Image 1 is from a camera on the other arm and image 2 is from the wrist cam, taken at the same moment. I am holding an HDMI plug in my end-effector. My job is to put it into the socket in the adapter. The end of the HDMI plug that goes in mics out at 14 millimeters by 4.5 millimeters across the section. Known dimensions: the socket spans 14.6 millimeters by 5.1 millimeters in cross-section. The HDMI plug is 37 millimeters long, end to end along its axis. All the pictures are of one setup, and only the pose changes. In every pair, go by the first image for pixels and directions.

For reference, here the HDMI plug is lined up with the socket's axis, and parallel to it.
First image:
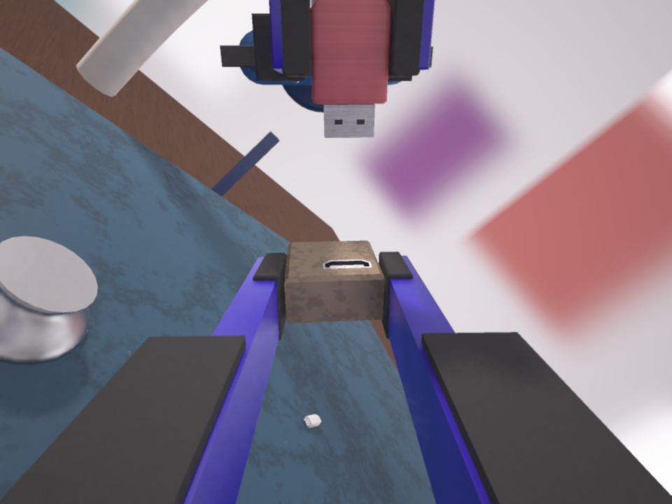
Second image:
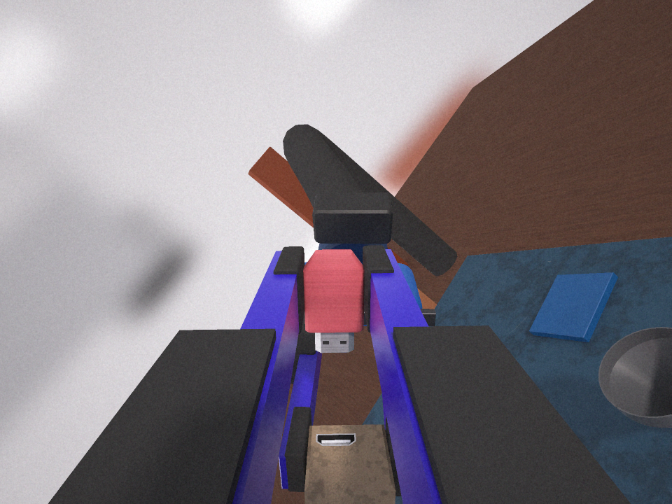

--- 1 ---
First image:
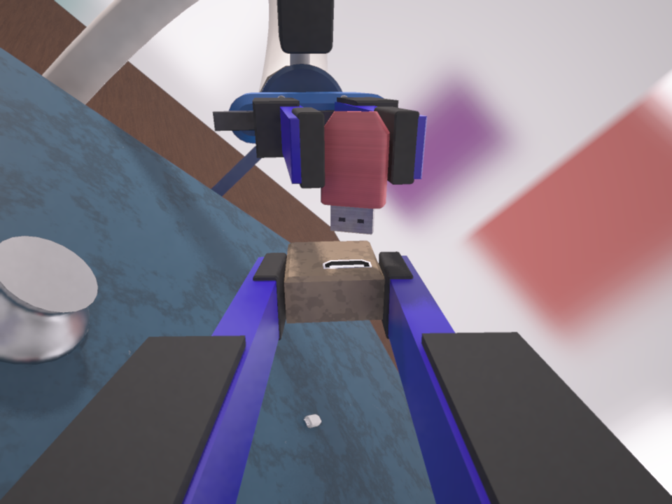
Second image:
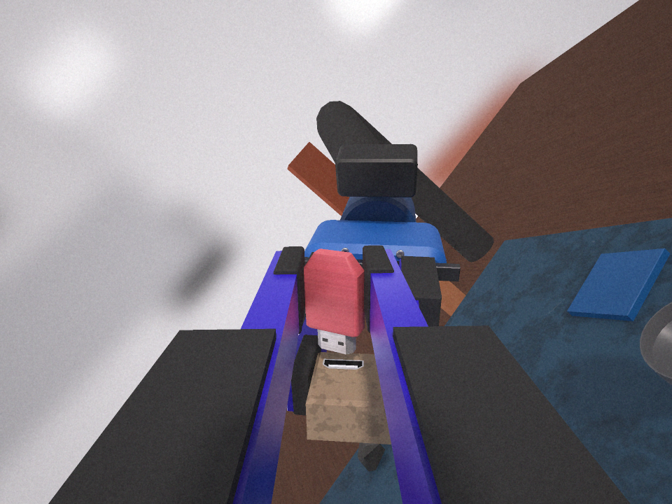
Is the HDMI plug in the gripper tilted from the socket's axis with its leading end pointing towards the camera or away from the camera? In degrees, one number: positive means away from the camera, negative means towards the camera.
-2.7
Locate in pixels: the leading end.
(352, 231)
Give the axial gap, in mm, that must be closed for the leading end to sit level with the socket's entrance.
10 mm

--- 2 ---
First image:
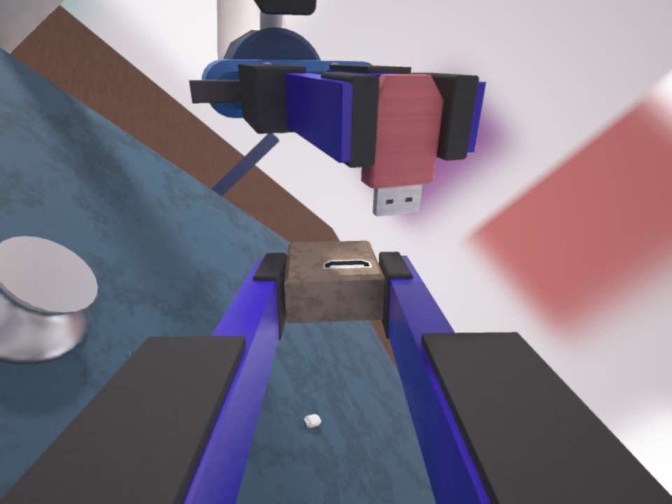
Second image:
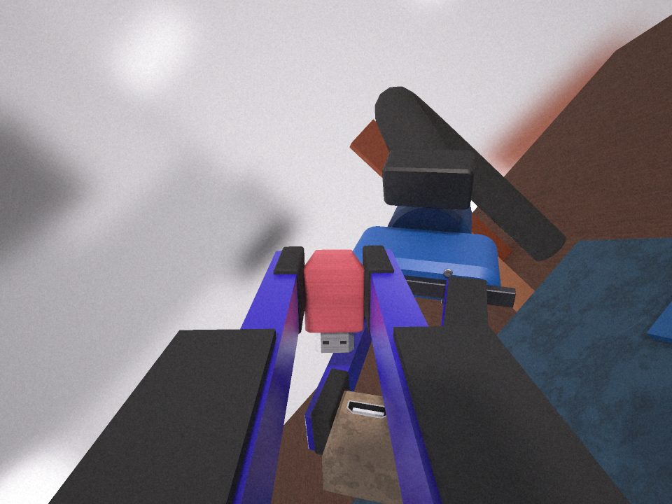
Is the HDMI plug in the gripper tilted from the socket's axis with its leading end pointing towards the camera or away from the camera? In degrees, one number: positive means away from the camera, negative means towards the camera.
3.1
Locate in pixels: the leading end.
(394, 212)
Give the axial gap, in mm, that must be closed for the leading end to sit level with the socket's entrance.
19 mm
